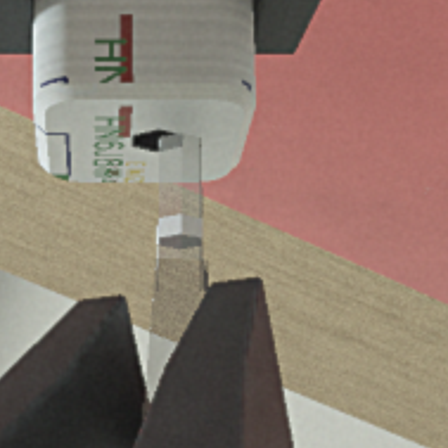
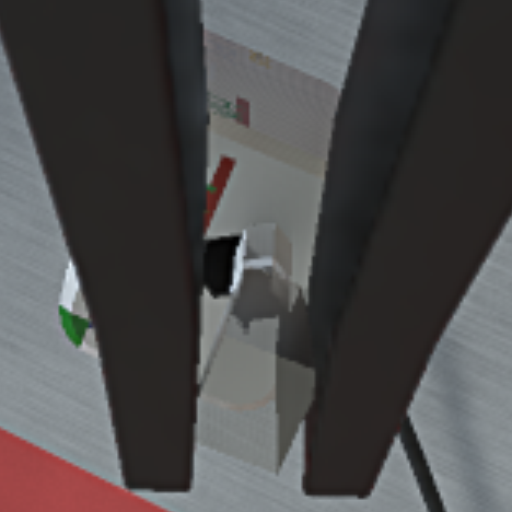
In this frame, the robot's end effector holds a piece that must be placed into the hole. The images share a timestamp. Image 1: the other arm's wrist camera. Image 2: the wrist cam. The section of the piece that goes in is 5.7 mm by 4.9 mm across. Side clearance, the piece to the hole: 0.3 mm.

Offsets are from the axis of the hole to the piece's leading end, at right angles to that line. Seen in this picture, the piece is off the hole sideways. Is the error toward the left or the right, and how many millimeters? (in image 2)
Toward the right, 4 mm
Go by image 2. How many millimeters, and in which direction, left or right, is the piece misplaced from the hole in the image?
4 mm, right
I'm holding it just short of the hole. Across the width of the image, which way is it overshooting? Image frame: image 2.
To the right.
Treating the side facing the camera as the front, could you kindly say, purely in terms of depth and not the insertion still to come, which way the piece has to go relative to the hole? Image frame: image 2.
Toward the back
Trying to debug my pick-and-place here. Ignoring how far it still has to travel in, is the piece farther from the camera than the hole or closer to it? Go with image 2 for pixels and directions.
Closer
